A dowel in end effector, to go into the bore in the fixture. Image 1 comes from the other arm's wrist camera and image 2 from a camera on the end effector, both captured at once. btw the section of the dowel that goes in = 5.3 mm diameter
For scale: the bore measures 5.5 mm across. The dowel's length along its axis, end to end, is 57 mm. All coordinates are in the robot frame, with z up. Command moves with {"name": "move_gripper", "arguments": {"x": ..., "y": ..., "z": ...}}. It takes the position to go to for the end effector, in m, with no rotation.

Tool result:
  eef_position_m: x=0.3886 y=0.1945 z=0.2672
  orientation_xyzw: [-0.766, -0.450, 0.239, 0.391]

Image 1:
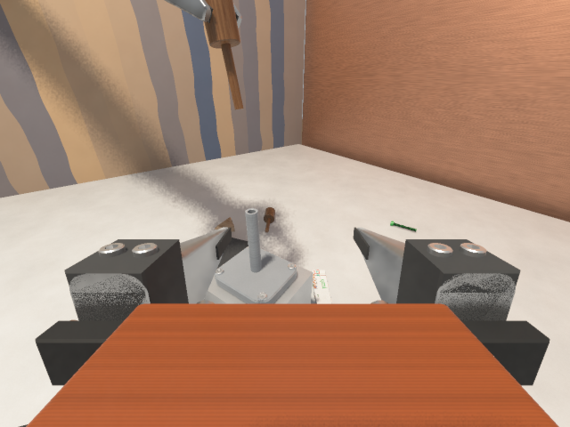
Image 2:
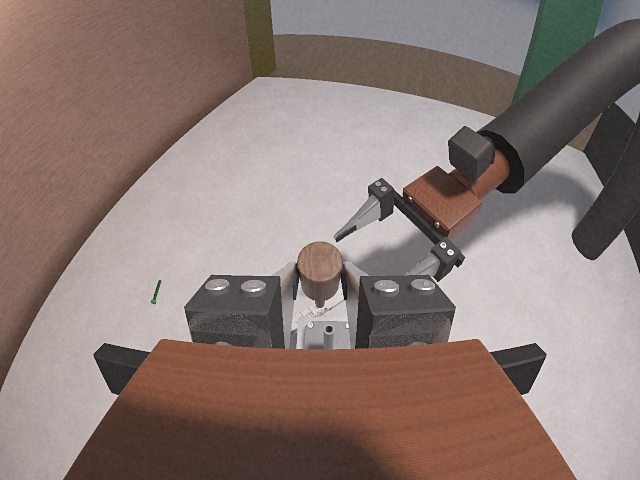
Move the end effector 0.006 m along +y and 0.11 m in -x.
{"name": "move_gripper", "arguments": {"x": 0.2786, "y": 0.2005, "z": 0.2672}}
